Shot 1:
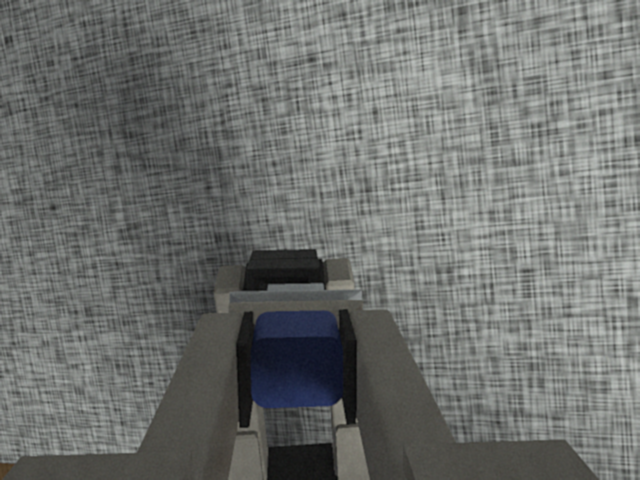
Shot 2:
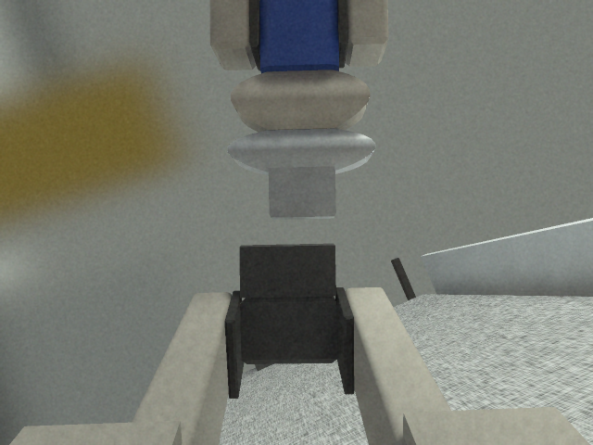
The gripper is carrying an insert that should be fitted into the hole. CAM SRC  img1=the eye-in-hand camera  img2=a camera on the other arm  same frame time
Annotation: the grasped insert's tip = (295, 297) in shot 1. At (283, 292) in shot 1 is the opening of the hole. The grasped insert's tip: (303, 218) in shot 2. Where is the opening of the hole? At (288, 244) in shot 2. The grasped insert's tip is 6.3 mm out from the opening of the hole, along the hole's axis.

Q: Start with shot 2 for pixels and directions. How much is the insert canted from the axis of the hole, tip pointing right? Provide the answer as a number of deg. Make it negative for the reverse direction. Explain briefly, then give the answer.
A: Tip at (303, 218)
50 mm back along its center line: (299, 14)
If it were straight, that would be at (299, 14)
The difference has a component of 0.0 px right
At about 4.09 px/mm, that's 0.0 / 4.09 = 0.0 mm
Its tail end leans asin(0.0 / 50) = 0° that way
So: 0

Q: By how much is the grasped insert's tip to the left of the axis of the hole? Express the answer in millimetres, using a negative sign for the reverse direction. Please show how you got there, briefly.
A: Tip at (303, 218), hole at (288, 244)
Gap along the axis ≈ 6.3 mm
Pushed straight in, it lands at (303, 244)
Its miss has a component of 15.1 px right
Scale that way ≈ 4.19 px/mm
Offset = 15.1 / 4.19 = 3.6 mm
So: -3.6

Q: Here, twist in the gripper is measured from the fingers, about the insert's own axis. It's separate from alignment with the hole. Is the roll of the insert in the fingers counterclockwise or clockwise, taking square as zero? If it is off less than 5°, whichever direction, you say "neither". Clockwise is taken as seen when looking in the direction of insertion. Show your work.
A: Across its tip, its midline runs from (272, 218) to (333, 217)
Square in the fingers, that would run from (272, 218) to (333, 217)
So it's rolled about 0°
So: neither

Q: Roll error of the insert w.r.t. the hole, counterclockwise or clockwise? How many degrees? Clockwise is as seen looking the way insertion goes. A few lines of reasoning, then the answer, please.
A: Across its tip, its midline runs from (272, 218) to (333, 217)
Matched to the hole, that would run from (272, 218) to (333, 217)
So it's rolled about 0°
So: 0°
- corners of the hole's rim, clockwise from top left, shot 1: (256, 278), (310, 277), (310, 305), (257, 306)
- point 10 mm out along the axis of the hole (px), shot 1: (283, 302)
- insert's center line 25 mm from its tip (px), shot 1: (296, 327)
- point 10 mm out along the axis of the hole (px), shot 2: (287, 203)
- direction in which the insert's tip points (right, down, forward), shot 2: [0.02, 1.00, -0.06]
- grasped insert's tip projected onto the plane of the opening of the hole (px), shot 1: (295, 291)
